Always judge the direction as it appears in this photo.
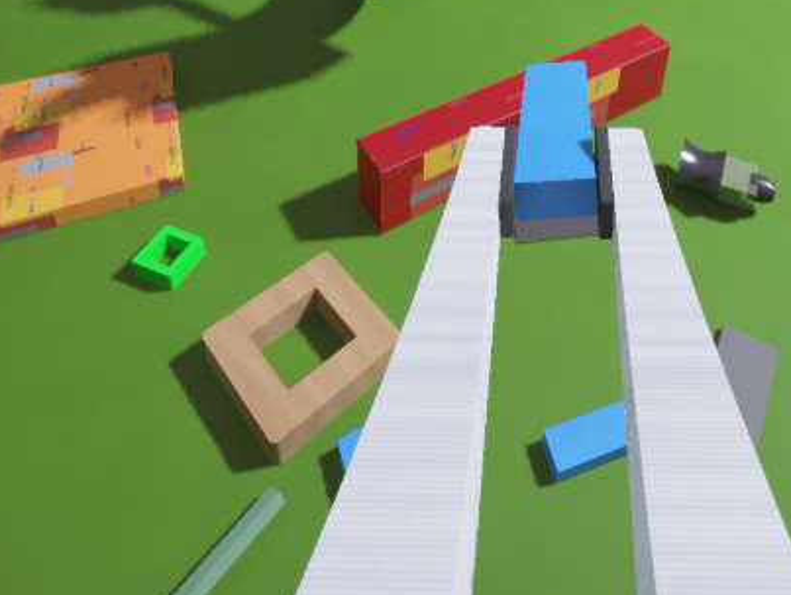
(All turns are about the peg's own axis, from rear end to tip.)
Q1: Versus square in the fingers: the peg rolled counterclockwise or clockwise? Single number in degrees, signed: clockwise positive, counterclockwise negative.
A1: -5
